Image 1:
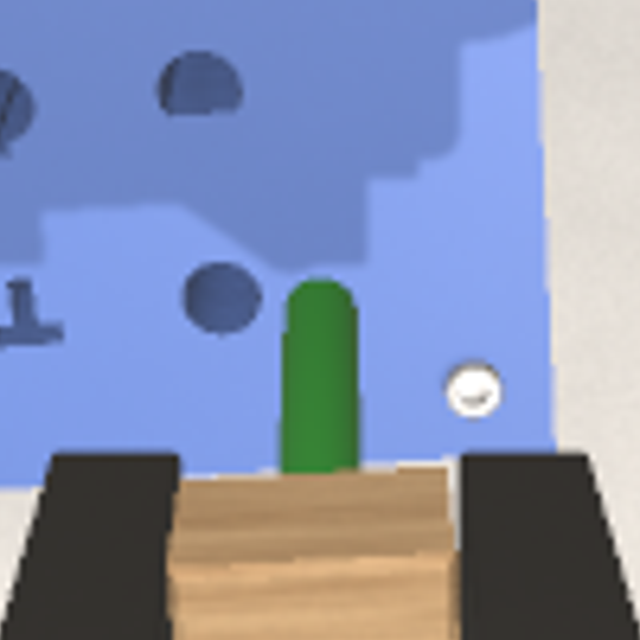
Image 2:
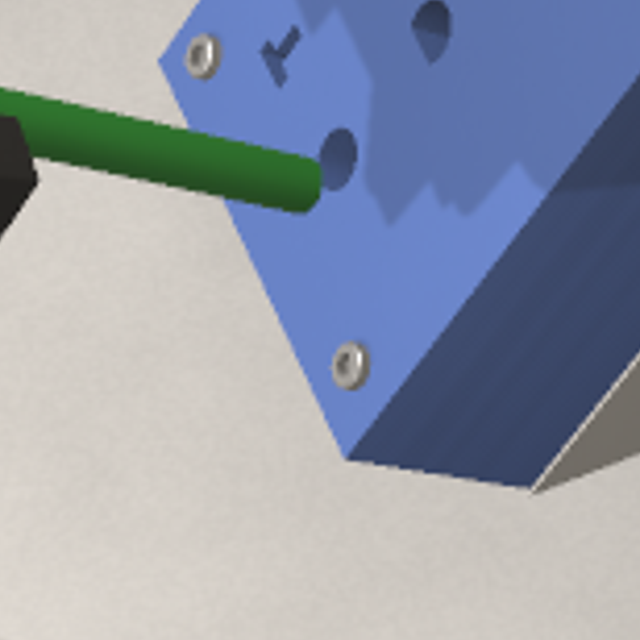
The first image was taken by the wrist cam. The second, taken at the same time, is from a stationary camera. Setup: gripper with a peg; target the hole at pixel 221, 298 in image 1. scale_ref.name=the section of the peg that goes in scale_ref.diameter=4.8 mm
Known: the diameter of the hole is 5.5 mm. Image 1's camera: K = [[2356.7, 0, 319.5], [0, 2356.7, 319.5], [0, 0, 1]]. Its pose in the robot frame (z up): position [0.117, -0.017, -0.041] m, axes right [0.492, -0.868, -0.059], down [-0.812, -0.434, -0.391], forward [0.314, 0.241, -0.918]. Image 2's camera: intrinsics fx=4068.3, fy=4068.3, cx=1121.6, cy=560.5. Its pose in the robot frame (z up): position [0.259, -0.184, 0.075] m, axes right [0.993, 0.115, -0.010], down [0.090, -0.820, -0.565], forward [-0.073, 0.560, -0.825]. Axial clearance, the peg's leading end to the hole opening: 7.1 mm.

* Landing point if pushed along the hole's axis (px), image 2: [376, 201]
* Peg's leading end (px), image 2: [306, 186]
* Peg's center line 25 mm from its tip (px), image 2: [44, 128]
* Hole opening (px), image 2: [337, 159]
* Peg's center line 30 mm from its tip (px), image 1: [320, 537]
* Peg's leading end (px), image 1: [320, 309]
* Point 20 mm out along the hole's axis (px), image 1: [208, 431]
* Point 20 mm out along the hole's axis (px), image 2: [136, 113]
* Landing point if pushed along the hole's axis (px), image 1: [320, 267]

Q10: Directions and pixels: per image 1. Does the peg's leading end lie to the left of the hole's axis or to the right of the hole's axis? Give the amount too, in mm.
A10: Right, 6.6 mm

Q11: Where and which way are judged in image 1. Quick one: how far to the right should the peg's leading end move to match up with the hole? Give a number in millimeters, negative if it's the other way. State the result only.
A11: -6.6
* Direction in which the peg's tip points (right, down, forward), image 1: [0.00, -0.41, 0.91]

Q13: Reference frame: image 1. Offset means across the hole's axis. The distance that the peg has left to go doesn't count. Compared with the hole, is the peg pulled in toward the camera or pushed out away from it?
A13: Pulled in

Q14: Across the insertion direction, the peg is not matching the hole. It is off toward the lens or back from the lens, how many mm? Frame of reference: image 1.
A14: Toward the lens, 2.7 mm.

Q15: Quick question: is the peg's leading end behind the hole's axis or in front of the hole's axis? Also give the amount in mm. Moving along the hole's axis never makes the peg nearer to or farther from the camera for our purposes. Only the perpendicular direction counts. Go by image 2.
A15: In front, 6.6 mm

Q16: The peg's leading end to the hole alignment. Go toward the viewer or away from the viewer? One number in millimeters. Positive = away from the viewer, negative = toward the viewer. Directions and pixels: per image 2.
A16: 6.6
